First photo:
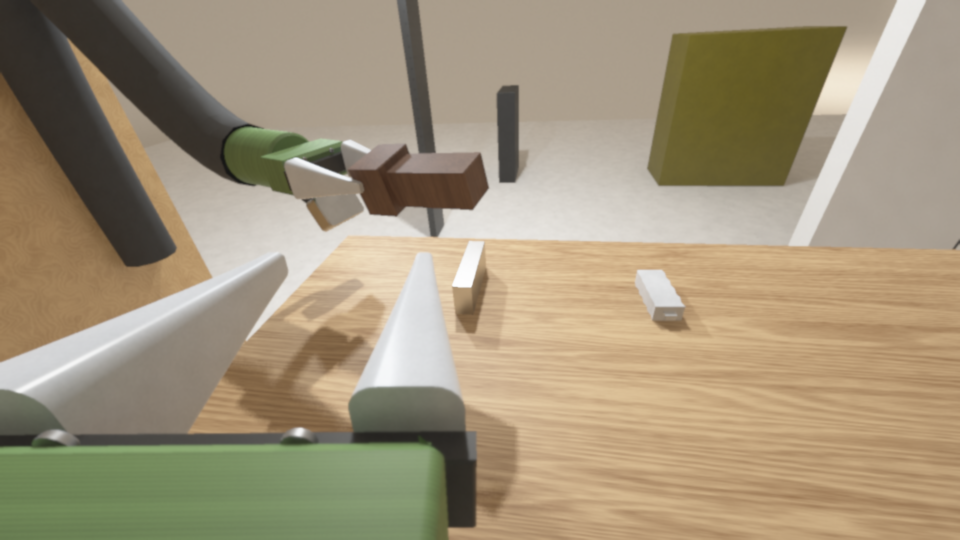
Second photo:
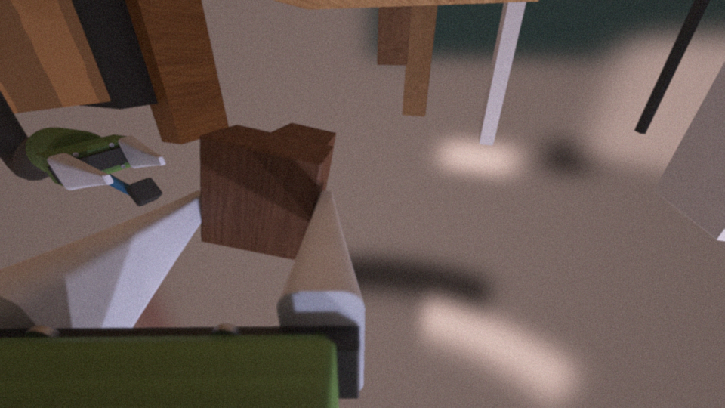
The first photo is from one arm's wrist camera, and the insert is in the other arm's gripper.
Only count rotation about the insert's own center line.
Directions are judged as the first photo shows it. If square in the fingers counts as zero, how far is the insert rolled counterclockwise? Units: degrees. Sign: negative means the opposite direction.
+12
